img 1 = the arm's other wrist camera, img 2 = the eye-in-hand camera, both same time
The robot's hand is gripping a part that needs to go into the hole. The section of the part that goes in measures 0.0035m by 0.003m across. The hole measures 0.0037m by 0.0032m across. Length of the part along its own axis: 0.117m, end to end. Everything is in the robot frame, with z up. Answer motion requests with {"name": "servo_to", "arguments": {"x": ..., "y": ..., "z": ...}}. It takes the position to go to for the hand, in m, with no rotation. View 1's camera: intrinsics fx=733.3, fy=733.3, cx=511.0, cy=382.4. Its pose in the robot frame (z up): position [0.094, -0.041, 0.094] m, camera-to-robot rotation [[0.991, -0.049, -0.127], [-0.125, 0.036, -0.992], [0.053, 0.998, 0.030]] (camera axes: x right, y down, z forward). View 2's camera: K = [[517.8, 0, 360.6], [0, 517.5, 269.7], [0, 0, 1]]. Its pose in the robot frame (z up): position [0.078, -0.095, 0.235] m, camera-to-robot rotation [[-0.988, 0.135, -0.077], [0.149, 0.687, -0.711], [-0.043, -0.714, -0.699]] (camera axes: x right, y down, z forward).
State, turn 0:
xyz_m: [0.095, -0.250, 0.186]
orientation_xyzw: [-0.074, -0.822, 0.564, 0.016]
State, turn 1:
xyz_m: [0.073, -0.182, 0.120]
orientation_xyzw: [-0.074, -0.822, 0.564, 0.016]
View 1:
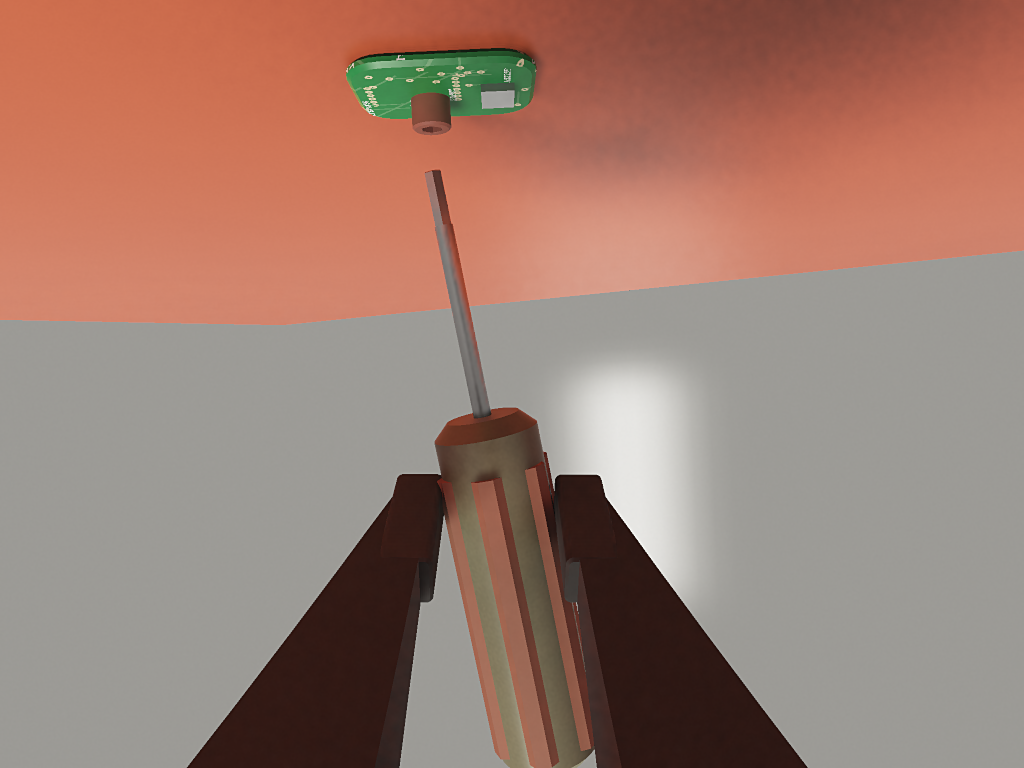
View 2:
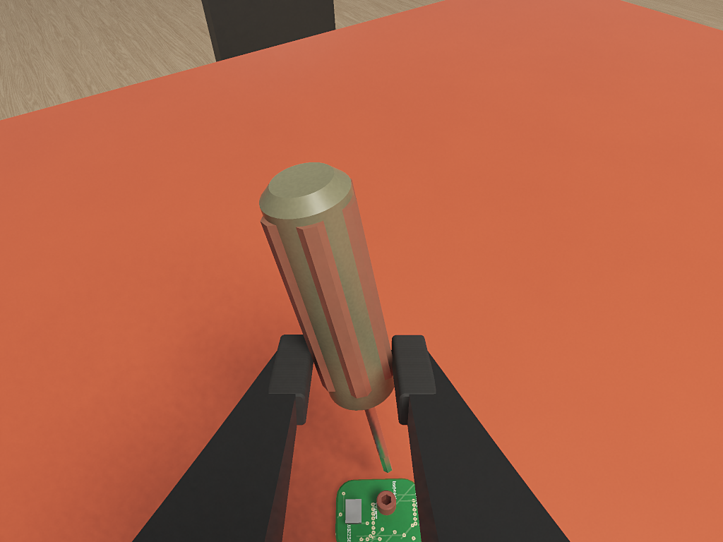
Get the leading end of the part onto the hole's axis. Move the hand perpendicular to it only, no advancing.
{"name": "servo_to", "arguments": {"x": 0.075, "y": -0.174, "z": 0.120}}
